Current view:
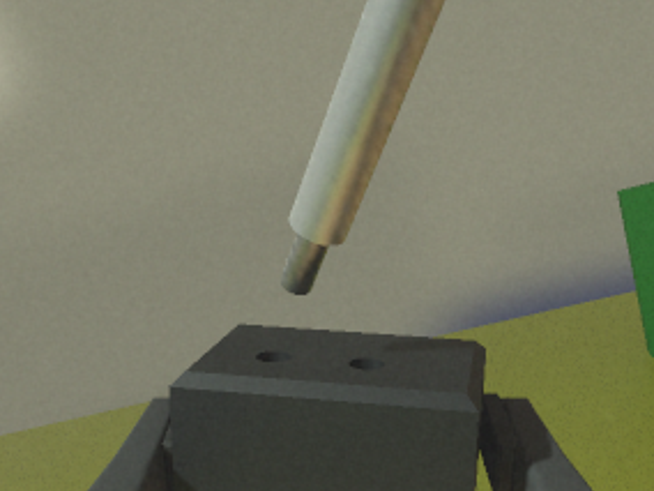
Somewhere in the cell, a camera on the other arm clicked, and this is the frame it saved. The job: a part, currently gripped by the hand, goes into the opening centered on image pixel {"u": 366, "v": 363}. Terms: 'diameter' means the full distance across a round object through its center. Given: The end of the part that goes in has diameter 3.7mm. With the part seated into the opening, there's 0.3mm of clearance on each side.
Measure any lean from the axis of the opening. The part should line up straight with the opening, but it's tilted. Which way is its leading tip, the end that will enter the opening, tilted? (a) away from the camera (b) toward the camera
a

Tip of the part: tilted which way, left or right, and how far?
18° to the left

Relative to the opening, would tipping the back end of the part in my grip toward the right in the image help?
No

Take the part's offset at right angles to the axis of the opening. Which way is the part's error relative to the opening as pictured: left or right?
Left

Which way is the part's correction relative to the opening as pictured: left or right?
Right
